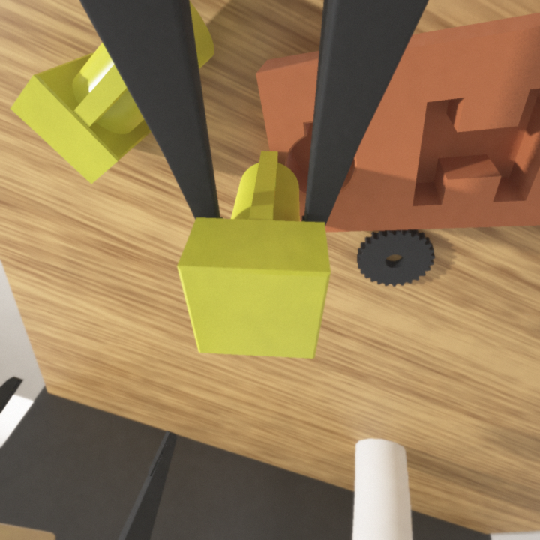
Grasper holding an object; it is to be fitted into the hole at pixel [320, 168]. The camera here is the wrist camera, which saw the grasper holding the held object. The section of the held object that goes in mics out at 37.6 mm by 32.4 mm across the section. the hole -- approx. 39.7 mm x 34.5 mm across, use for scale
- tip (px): [269, 190]
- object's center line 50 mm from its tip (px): [262, 247]
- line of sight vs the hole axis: 26°
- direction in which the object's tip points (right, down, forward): [0.05, -0.68, 0.73]
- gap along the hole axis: 0.33 cm
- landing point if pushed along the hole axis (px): [270, 187]

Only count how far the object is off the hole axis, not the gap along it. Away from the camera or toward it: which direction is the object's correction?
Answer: Toward the camera.

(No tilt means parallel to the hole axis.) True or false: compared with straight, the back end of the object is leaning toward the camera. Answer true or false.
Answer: true

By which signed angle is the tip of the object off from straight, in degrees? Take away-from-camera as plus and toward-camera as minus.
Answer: +3°

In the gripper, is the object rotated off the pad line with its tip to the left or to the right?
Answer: right

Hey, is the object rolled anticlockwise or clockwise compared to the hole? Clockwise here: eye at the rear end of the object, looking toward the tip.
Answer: clockwise
